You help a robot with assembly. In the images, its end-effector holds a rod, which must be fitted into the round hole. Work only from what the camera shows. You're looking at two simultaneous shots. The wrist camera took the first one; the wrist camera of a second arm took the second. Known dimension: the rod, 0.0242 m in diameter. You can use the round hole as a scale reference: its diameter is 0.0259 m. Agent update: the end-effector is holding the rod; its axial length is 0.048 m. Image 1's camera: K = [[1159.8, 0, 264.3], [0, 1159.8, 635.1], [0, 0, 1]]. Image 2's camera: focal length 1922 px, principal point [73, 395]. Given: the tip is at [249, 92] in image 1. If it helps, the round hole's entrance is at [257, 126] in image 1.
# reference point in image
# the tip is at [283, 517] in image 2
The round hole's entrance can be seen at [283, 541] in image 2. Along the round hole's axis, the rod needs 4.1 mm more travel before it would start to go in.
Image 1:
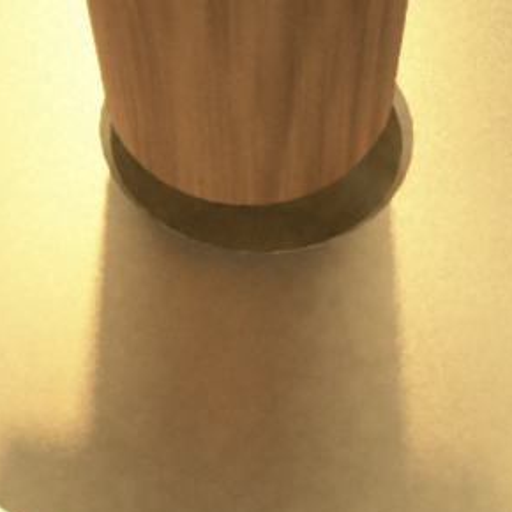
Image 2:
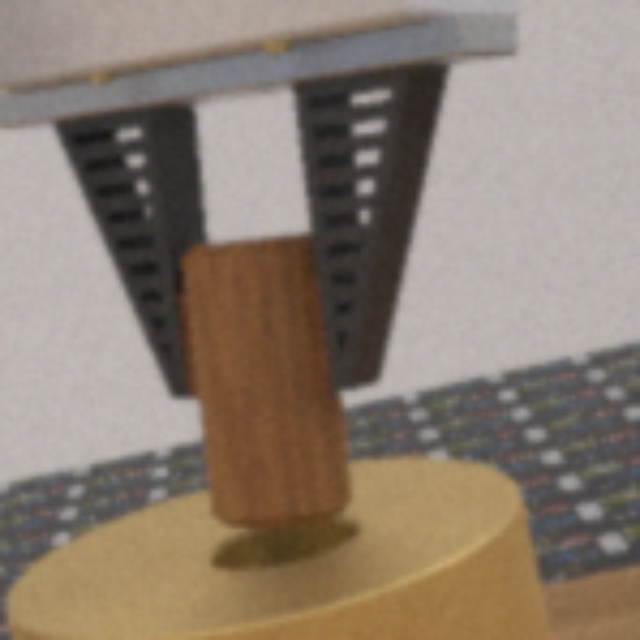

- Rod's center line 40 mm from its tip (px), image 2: [257, 284]
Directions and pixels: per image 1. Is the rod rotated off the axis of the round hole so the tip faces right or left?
Right
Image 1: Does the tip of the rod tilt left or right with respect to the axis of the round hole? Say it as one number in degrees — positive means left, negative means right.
-2.3
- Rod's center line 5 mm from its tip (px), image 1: [248, 49]
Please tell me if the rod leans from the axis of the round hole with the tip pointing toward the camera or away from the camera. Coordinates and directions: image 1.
Away
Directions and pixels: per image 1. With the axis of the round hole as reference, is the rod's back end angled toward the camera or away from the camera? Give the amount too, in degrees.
Toward, 8.8°
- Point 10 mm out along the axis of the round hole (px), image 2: [270, 486]
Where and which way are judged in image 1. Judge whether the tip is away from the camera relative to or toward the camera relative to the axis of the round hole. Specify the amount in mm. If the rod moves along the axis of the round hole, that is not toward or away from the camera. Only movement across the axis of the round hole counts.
0 mm
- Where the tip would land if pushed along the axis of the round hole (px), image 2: [288, 540]
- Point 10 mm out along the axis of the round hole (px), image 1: [262, 28]
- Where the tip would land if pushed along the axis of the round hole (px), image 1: [247, 129]
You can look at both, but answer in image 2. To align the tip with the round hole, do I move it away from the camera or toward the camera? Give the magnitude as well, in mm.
0 mm
